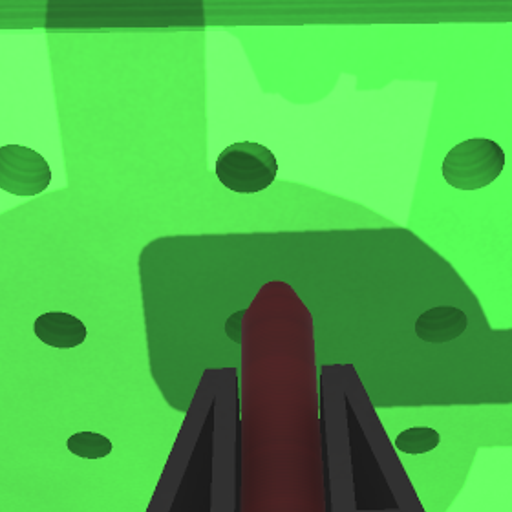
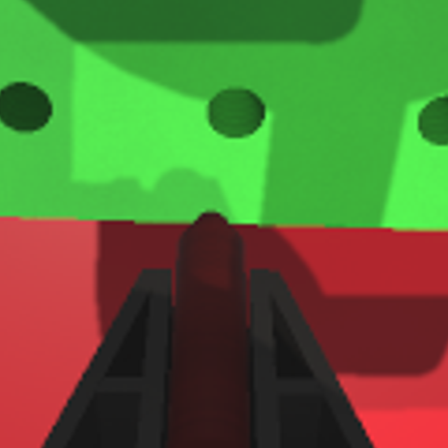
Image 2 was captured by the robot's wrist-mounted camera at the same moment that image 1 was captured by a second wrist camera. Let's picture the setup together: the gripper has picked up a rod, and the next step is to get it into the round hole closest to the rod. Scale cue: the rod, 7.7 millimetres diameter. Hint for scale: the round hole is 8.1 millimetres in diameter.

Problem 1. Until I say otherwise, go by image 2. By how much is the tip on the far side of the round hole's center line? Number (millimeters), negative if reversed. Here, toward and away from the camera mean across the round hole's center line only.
1
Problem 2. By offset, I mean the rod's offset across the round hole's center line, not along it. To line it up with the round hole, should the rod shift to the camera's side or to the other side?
the camera's side
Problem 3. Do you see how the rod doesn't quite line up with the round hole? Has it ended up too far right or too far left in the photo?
It's ended up too far left.
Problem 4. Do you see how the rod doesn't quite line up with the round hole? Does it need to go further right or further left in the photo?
It needs to go further right.
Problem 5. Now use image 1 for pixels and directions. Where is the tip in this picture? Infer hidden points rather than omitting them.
(276, 293)
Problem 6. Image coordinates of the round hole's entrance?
(246, 167)
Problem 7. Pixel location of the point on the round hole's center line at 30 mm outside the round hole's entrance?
(246, 335)
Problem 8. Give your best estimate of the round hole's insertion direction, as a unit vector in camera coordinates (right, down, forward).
[-0.01, -0.77, 0.64]
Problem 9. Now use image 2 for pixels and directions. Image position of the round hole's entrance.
(236, 113)
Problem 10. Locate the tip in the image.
(211, 224)
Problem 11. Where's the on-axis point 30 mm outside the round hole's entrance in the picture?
(240, 245)
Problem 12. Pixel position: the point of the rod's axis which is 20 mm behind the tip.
(210, 339)
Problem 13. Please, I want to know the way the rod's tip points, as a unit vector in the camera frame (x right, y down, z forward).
[0.03, -0.56, 0.83]
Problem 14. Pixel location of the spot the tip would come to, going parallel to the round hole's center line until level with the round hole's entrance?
(211, 119)
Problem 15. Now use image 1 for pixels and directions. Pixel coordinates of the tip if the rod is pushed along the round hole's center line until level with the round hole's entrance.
(271, 160)
